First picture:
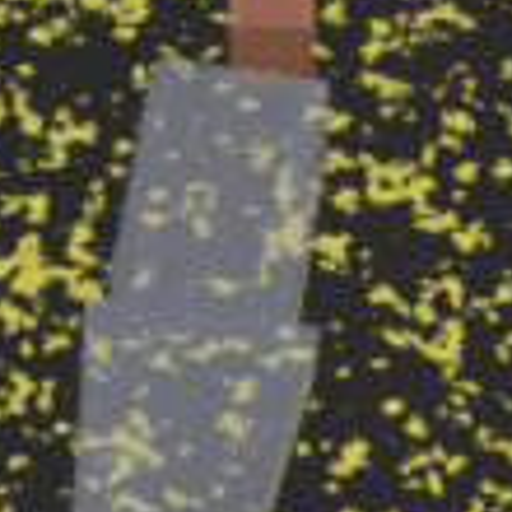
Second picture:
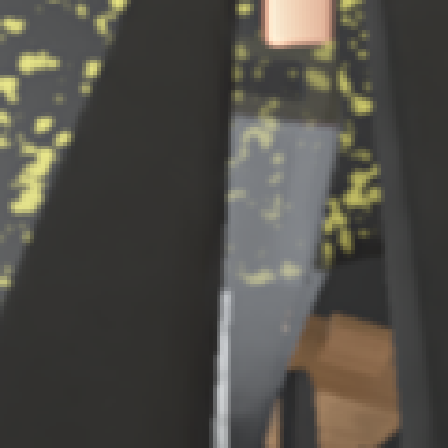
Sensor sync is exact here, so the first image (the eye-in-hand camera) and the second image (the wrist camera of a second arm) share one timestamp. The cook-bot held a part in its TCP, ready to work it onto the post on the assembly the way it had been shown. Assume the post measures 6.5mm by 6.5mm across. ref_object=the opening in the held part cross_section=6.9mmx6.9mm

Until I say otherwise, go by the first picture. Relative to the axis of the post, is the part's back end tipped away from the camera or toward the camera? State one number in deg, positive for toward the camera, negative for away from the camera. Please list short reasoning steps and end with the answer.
If it were straight, the part would be seen about 49° from end-on
It's seen about 50° from end-on
Its back end leans 50 - 49 = 1° away from the camera, so its leading end points toward the camera
So: -1

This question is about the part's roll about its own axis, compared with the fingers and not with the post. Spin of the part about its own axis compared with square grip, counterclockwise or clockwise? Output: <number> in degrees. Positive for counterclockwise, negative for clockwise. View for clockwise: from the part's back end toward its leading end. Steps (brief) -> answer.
Across its leading end, its midline runs from (152, 114) to (325, 138)
Square in the fingers, that would run from (152, 114) to (325, 138)
So it's rolled about 0°
So: 0

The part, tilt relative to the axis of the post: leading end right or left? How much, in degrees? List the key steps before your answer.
Leading end at (239, 126)
30 mm back along its center line: (180, 453)
If it were straight, that would be at (244, 451)
The difference has a component of 64.1 px left
At about 13.84 px/mm, that's 64.1 / 13.84 = 4.6 mm
Its back end leans asin(4.6 / 30) = 9° that way, so its leading end points right
So: right, 9 degrees

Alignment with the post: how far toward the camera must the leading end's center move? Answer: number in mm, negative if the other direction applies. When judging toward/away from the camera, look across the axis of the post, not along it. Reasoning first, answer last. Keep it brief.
The first picture: leading end at (239, 126), post at (272, 56)
The second picture: leading end at (271, 76), post at (298, 25)
Let g be the gap along the axis, d the offset away from the first picture's camera, and s the offset to the right in the first picture
s ≈ -2.7 mm
In the first picture it looks 5.1 mm out along the axis: 0.73 g + 0.68 d + 0.01 s = 5.1
In the second picture it looks 5.0 mm out along the axis: 0.85 g - 0.52 d + 0.02 s = 5.0
Solving: g = 6.4 mm, d = 0.7 mm
So: 0.7

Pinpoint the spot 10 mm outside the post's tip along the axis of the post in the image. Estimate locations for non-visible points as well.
(274, 156)

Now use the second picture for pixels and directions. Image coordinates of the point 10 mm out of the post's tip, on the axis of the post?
(298, 113)

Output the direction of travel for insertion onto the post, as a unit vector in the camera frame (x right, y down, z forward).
[0.00, -0.87, -0.49]

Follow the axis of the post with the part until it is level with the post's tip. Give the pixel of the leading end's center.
(270, 21)

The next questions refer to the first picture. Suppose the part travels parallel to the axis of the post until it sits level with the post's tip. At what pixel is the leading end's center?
(238, 64)

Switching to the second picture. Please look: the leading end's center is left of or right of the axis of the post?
left

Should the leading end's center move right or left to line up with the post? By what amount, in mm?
right, 2.7 mm
